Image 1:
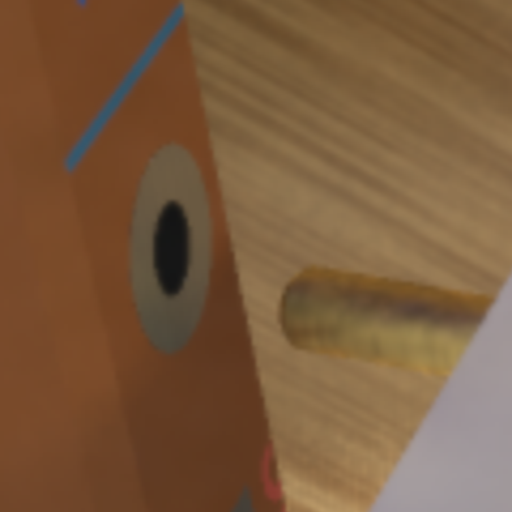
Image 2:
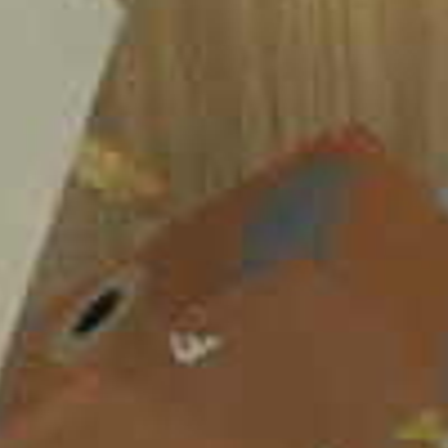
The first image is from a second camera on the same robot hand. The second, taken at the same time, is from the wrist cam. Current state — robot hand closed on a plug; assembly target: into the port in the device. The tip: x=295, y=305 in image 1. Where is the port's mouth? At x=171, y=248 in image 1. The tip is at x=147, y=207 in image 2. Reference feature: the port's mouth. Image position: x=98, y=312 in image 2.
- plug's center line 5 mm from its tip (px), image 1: x=392, y=322
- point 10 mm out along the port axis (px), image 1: x=393, y=253
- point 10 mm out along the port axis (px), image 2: x=7, y=225
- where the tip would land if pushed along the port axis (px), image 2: x=174, y=234
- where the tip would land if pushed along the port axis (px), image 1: x=230, y=303
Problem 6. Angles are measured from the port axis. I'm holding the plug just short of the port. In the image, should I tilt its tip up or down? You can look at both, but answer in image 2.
Down
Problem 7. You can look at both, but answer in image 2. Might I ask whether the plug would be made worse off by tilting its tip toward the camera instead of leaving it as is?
No
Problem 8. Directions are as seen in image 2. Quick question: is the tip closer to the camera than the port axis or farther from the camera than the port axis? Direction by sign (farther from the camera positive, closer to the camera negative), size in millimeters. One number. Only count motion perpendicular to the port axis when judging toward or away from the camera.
0.4
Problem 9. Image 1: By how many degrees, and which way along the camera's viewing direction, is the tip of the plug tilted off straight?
10° away from the camera
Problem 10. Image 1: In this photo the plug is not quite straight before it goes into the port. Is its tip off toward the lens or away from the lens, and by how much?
Away from the lens, 10°
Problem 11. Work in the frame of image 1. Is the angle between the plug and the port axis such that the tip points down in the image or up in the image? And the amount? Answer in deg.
8° up
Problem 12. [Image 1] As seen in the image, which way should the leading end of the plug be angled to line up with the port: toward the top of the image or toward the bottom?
bottom
